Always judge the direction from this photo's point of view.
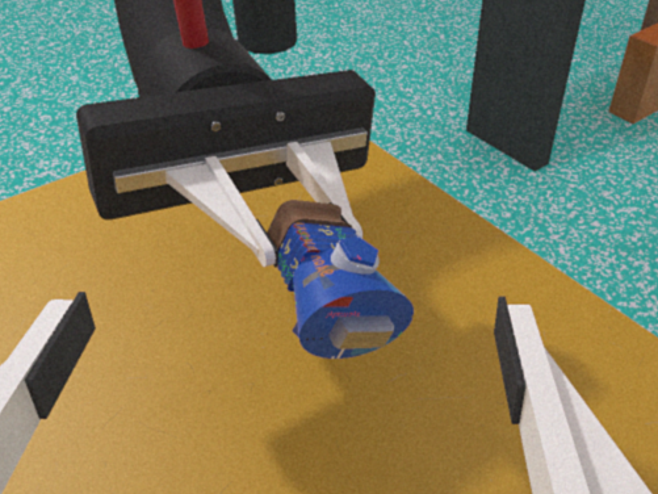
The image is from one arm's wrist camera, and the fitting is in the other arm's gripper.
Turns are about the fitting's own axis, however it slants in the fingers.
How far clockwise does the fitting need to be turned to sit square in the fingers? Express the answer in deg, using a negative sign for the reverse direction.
-19
